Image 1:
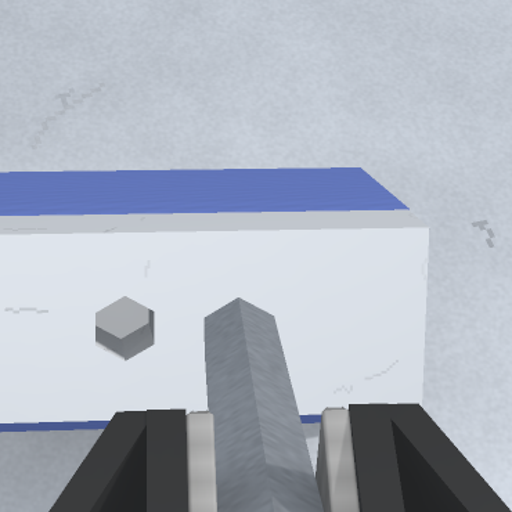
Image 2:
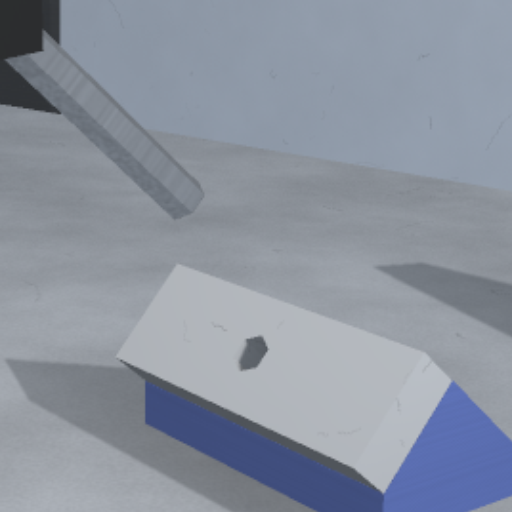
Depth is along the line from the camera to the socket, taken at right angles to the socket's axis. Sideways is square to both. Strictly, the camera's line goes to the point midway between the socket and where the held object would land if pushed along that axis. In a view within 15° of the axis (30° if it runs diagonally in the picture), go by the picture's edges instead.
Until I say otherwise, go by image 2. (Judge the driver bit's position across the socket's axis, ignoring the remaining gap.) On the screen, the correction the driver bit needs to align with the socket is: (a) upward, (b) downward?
(b) downward
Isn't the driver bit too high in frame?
Yes
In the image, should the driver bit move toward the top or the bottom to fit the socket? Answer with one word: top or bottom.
bottom
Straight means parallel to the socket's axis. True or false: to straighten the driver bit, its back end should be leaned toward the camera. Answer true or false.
true
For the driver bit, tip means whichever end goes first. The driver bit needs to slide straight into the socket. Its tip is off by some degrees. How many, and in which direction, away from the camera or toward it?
5.9 degrees, toward the camera.
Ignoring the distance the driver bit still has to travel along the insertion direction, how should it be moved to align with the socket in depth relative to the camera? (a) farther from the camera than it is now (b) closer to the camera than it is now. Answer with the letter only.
a
